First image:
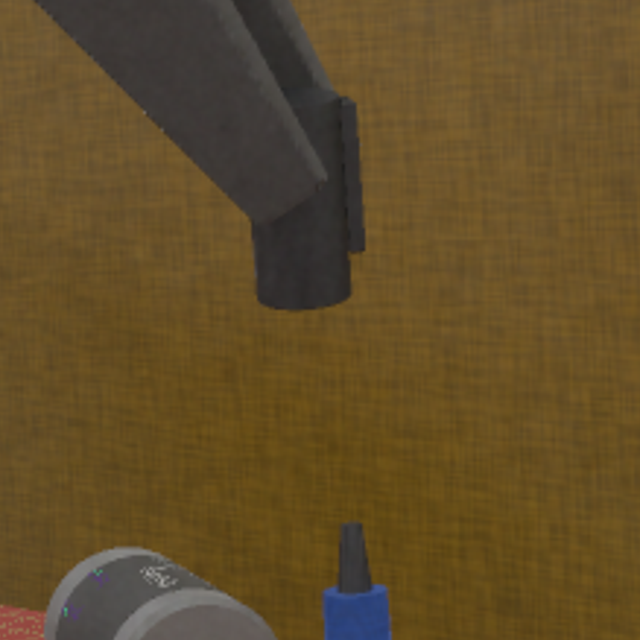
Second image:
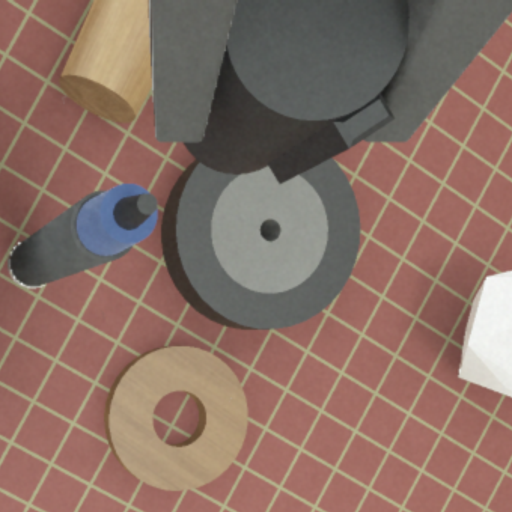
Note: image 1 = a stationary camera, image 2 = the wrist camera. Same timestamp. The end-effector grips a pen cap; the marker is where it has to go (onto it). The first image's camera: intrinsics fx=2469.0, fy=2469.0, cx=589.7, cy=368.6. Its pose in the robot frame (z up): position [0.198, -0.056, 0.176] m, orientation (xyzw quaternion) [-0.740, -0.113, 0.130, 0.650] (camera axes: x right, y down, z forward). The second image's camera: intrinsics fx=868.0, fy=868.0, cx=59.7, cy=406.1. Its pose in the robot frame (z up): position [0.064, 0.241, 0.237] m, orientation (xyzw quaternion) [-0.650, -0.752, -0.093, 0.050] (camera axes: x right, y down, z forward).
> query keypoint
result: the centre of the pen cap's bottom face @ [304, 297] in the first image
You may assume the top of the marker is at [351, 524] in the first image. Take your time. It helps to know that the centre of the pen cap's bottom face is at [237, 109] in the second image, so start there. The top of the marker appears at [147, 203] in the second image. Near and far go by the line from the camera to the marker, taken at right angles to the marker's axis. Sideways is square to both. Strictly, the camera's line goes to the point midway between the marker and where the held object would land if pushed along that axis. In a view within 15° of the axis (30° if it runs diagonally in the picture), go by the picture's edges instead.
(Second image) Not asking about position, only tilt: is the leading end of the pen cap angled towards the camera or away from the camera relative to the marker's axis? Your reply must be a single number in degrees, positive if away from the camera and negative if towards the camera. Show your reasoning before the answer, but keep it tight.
Leading end at [237, 109]
30 mm back along its center line: [315, 26]
If it were straight, that would be at [389, 10]
The difference has a component of 68.6 px towards the camera
At about 11.88 px/mm, that's 68.6 / 11.88 = 5.8 mm
Its rear end leans asin(5.8 / 30) = 11° that way, so its leading end points away from the camera
Answer: +11
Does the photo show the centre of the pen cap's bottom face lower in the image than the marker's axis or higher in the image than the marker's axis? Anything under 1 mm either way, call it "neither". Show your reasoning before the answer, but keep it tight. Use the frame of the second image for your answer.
Leading end at [237, 109], marker at [147, 203]
Gap along the axis ≈ 34.6 mm
Pushed straight on, it lands at [146, 169]
Its miss has a component of 30.4 px up in the image
Scale that way ≈ 6.71 px/mm
Offset = 30.4 / 6.71 = 4.5 mm
Answer: Higher
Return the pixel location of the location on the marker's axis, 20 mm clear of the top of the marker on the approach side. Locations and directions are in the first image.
[343, 392]
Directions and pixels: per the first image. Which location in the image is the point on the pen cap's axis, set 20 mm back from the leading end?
[295, 167]
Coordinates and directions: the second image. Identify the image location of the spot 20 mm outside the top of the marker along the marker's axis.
[193, 180]
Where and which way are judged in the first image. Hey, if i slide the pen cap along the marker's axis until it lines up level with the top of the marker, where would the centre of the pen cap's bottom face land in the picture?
[318, 524]
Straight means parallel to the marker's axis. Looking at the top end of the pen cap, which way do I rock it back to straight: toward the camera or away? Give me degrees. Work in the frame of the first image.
Away from the camera, 12°
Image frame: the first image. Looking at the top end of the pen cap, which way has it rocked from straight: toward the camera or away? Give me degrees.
Toward the camera, 12°
